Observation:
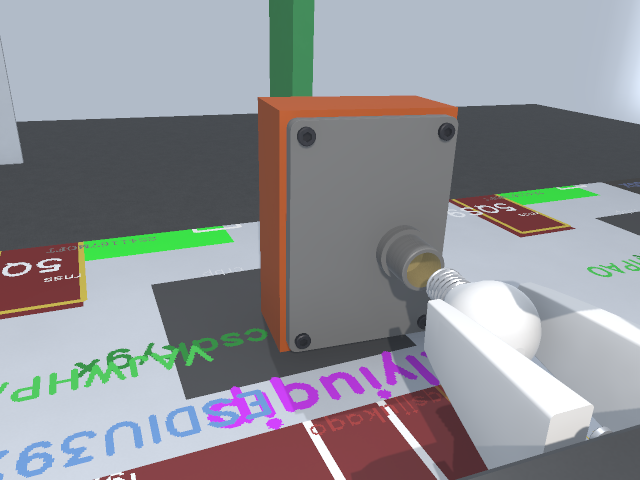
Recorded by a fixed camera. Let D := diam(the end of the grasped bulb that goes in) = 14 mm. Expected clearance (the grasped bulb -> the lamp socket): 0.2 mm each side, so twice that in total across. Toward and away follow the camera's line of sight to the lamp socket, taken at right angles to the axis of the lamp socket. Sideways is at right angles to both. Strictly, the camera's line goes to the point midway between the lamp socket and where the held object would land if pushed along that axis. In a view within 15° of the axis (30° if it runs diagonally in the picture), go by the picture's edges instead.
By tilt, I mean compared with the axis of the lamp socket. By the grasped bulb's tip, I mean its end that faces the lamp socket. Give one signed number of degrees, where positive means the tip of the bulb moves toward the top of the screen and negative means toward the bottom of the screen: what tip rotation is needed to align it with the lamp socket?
-1.5
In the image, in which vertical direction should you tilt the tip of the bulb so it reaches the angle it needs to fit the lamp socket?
Down
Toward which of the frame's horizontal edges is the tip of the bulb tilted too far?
Toward the top edge
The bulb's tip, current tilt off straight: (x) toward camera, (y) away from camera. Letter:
y
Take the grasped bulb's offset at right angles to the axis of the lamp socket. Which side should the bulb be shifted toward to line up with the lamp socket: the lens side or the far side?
the lens side
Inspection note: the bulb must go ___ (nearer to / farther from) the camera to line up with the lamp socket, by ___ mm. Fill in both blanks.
Nearer to, 2 mm
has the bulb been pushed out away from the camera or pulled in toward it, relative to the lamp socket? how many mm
pushed out away from the camera, 2 mm
